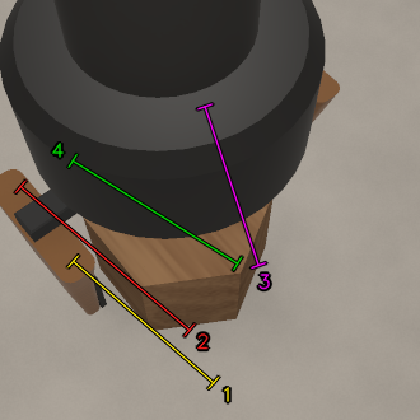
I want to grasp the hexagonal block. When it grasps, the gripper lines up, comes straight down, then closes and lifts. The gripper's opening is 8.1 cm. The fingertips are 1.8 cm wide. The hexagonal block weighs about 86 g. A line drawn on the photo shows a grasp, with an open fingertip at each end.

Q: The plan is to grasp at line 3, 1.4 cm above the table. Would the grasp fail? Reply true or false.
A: true
